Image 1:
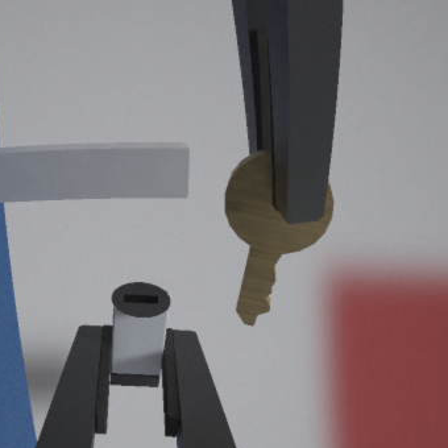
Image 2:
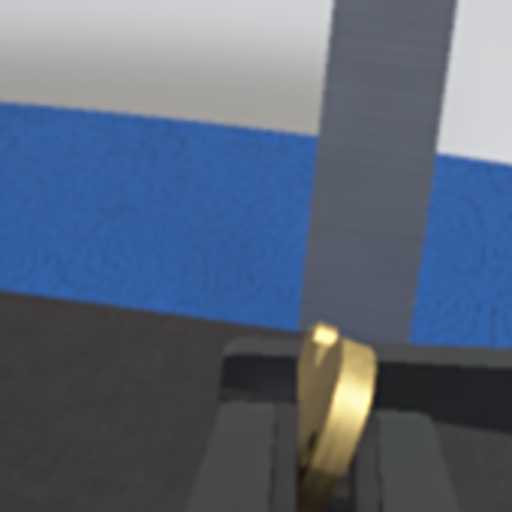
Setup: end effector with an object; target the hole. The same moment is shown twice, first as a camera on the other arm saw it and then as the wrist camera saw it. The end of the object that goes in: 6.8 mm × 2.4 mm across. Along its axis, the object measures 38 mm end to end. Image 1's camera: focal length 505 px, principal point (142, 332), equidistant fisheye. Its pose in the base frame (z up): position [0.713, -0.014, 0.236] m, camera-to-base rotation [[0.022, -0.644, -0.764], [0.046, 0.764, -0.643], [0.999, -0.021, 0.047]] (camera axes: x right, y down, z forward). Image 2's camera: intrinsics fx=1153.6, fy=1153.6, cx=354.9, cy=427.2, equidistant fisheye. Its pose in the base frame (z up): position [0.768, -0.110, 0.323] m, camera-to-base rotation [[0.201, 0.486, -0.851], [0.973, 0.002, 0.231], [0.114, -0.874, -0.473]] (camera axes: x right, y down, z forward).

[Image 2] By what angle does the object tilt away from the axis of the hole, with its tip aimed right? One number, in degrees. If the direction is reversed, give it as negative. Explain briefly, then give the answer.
Tip at (316, 335)
30 mm back along its center line: (323, 438)
If it were straight, that would be at (319, 438)
The difference has a component of 3.6 px right
At about 9.55 px/mm, that's 3.6 / 9.55 = 0.4 mm
Its back end leans asin(0.4 / 30) = 1° that way, so its tip points left
Answer: -1
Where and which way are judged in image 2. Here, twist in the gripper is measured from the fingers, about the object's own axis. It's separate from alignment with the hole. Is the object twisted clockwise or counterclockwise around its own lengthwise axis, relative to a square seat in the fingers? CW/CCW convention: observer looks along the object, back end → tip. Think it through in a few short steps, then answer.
Across its tip, its midline runs from (307, 332) to (325, 339)
Square in the fingers, that would run from (307, 335) to (325, 336)
So it's rolled about 19° clockwise
Answer: clockwise
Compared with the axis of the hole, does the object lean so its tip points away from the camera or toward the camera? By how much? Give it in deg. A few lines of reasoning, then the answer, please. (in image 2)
If it were straight, the object would be seen about 21° from end-on
It's seen about 21° from end-on
Its back end leans 21 - 21 = 0°
Answer: 0 deg
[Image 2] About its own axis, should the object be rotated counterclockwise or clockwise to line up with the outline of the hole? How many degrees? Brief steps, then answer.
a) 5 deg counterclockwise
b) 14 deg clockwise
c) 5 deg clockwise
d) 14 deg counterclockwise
Across its tip, its midline runs from (307, 332) to (325, 339)
Matched to the hole, that would run from (307, 334) to (325, 337)
So it's rolled about 14° clockwise
Answer: d
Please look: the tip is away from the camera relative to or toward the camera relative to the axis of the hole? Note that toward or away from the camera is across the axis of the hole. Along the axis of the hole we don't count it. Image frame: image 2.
toward
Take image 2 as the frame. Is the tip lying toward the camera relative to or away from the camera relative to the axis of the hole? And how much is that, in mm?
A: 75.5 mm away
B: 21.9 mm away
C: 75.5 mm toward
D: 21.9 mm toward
D
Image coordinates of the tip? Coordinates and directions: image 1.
(249, 321)
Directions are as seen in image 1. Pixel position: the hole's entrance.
(141, 299)
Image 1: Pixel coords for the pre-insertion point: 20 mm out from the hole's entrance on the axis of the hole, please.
(148, 216)
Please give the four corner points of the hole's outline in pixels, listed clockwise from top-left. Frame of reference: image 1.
(124, 294), (158, 296), (158, 304), (123, 302)
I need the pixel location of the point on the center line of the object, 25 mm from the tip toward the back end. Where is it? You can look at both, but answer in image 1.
(275, 215)
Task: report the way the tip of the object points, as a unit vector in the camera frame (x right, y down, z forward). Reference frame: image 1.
[-0.07, 0.75, 0.65]
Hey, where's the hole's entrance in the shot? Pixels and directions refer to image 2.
(244, 481)
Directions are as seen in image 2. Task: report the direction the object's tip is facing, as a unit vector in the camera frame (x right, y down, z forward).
[-0.06, -0.43, 0.90]
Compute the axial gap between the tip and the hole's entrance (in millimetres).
0.6 mm
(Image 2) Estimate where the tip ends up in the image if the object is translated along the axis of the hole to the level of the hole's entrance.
(316, 334)
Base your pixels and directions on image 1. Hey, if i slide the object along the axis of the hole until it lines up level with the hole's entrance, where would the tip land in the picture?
(248, 324)
